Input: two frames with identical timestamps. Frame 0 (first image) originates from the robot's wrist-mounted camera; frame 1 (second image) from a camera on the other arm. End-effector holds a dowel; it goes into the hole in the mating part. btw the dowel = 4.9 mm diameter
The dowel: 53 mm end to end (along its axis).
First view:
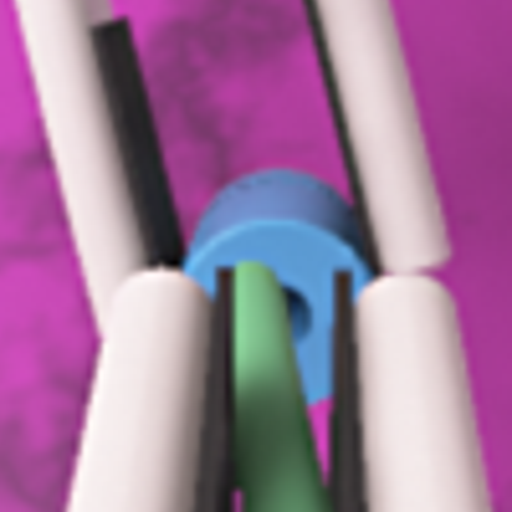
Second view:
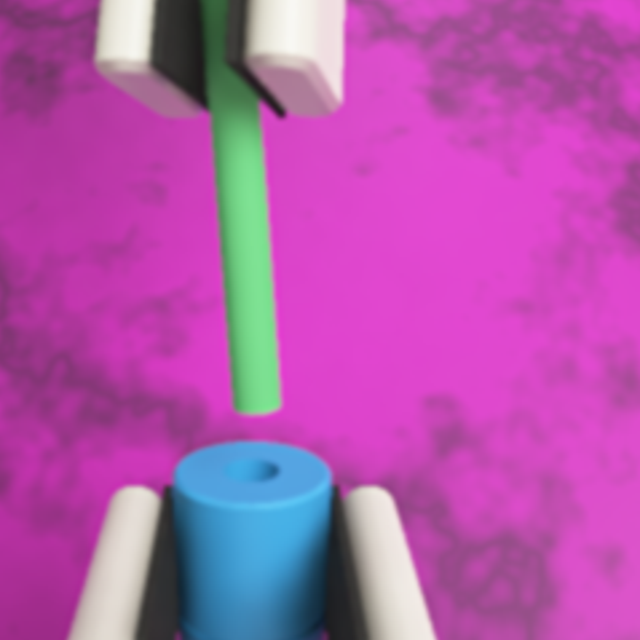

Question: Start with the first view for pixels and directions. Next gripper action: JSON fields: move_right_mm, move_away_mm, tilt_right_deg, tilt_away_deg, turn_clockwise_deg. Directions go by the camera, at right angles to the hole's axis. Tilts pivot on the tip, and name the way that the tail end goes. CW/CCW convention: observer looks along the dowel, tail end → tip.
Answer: {"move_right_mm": 2.3, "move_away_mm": 4.9, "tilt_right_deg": -4, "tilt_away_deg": 0, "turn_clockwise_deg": 0}
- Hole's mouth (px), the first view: (275, 318)
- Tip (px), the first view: (250, 290)
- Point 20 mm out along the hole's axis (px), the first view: (270, 391)
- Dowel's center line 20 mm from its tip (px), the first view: (262, 367)
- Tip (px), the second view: (256, 406)
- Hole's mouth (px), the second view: (251, 470)
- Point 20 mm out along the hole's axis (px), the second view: (251, 295)
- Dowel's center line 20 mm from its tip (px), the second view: (242, 209)
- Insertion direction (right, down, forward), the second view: [0.00, 0.99, 0.15]
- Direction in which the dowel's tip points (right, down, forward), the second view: [0.07, 0.99, 0.13]
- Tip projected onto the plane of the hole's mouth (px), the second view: (256, 491)
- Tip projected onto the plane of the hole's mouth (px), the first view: (254, 261)
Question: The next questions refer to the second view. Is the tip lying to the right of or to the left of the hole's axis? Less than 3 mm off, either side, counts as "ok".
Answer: ok
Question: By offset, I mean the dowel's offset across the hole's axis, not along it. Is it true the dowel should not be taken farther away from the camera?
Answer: No
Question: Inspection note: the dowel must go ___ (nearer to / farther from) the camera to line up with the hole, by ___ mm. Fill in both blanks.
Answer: Farther from, 5.4 mm
